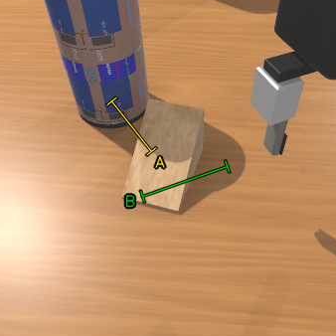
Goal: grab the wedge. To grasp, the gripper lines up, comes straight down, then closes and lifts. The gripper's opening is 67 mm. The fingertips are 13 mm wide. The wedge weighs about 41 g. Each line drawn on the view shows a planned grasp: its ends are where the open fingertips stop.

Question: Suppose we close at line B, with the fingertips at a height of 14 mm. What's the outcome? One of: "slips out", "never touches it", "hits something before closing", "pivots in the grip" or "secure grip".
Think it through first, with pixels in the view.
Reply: Open fingertips: (142, 196) and (227, 166)
Way in: clear.
The fingers overlap it by 6 mm from their tips.
They meet a corner or a slope.
That's too steep for friction to hold.
Answer: slips out
